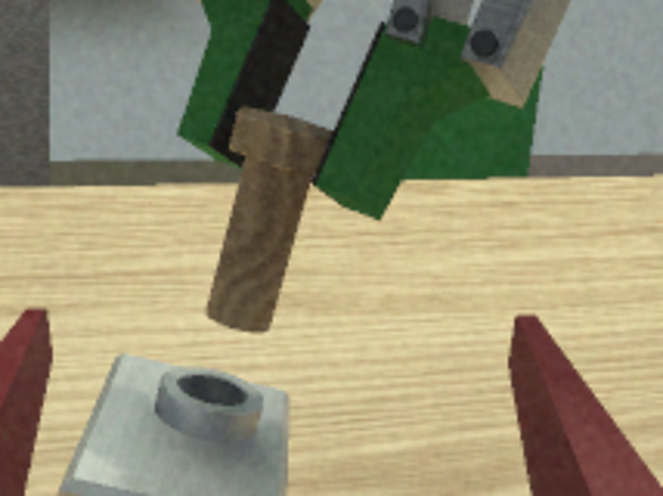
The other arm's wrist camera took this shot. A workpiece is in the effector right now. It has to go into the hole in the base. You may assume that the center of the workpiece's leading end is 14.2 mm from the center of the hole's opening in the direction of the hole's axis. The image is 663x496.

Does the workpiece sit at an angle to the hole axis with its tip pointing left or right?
left

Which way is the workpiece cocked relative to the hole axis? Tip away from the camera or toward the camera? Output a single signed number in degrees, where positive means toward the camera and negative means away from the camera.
3
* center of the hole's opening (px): (212, 388)
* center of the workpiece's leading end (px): (237, 320)
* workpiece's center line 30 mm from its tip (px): (277, 172)
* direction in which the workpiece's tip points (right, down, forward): [-0.26, 0.92, 0.29]
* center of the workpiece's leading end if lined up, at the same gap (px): (228, 322)
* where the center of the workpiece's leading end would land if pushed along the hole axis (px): (222, 385)
